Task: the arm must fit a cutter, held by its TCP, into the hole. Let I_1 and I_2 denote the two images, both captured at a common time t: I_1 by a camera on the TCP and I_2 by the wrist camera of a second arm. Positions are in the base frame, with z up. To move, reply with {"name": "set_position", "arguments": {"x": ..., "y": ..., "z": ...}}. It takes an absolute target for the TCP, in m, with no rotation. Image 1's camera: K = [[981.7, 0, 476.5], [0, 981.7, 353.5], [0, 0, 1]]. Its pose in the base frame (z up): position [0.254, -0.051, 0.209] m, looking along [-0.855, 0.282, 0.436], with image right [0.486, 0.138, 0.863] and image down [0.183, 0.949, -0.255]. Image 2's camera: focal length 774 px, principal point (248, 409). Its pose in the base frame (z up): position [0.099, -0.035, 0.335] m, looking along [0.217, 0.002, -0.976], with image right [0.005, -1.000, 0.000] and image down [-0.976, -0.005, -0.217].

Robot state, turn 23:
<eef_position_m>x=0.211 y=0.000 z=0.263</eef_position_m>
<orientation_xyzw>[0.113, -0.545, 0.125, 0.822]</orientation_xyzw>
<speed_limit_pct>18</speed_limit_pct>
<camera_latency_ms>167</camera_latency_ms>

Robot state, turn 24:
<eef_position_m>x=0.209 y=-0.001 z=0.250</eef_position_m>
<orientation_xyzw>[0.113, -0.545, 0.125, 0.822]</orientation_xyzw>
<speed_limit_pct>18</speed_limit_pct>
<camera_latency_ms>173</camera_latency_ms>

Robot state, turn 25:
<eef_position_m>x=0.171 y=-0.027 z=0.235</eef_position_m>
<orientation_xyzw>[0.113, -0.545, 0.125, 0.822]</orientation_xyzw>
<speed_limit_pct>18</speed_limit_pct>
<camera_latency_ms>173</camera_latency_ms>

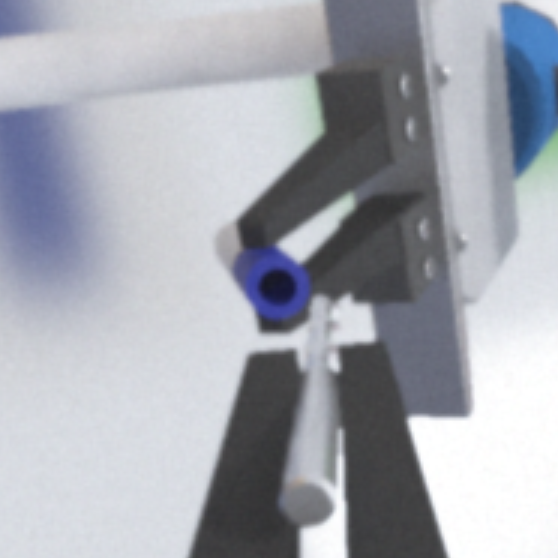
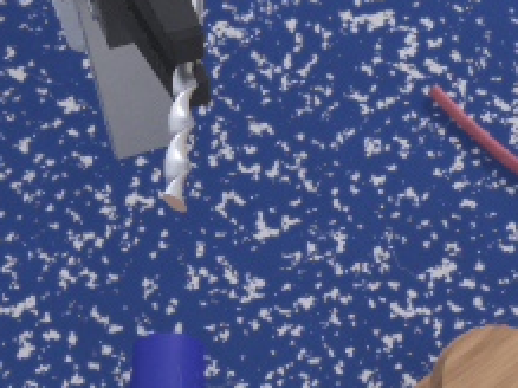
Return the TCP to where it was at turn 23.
{"name": "set_position", "arguments": {"x": 0.211, "y": 0.000, "z": 0.263}}

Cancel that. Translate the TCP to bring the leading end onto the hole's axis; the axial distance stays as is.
{"name": "set_position", "arguments": {"x": 0.170, "y": -0.027, "z": 0.232}}
